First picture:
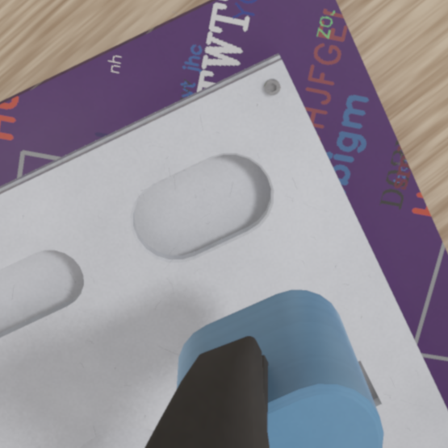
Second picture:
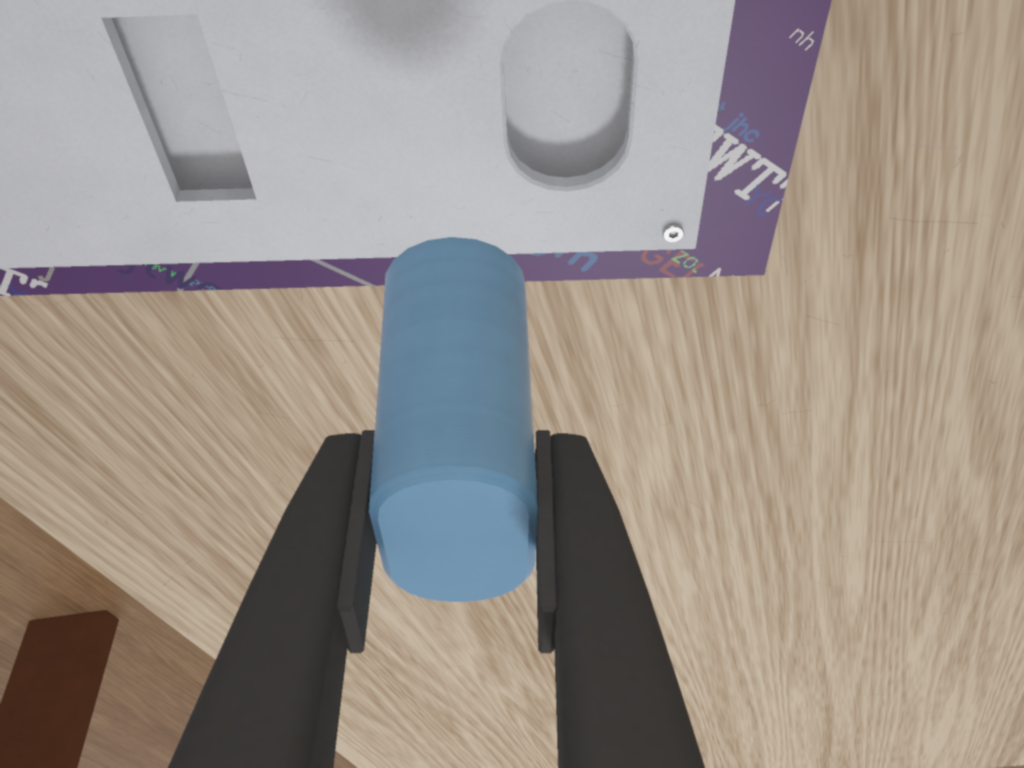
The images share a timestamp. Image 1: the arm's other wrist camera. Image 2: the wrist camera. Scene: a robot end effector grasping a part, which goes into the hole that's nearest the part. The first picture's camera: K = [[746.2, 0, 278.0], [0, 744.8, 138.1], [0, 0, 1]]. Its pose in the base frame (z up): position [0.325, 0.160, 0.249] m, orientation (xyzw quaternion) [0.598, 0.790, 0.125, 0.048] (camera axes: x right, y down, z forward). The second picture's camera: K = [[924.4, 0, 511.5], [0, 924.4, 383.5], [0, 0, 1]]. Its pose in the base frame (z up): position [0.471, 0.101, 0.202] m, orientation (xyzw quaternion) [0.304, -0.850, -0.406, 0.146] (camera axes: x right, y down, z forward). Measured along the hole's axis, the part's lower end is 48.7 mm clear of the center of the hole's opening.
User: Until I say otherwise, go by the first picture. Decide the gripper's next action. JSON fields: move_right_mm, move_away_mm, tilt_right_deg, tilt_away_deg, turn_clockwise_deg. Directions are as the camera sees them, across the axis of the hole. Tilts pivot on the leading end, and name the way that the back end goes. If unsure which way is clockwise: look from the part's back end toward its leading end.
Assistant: {"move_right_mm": -13.7, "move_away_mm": -15.4, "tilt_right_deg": -1, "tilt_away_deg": 2, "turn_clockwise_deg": -2}
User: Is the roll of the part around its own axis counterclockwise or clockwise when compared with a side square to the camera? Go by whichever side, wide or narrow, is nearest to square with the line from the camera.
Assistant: Counterclockwise
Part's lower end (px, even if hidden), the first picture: (260, 347)
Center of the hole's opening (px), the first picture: (202, 208)
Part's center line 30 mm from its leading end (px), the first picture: (272, 426)
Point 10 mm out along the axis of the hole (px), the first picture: (201, 221)
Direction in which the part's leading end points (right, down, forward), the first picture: [-0.10, -0.21, 0.97]
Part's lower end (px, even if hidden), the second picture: (457, 317)
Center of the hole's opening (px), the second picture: (568, 104)
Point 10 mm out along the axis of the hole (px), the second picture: (570, 136)
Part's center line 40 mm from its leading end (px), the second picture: (456, 540)
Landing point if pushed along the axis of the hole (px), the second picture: (466, 133)
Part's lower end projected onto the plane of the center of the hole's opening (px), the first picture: (252, 258)
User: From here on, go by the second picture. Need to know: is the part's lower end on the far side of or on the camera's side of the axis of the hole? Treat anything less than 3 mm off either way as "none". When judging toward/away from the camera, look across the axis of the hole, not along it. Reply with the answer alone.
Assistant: Far side
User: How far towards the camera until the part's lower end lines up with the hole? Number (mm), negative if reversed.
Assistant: 6
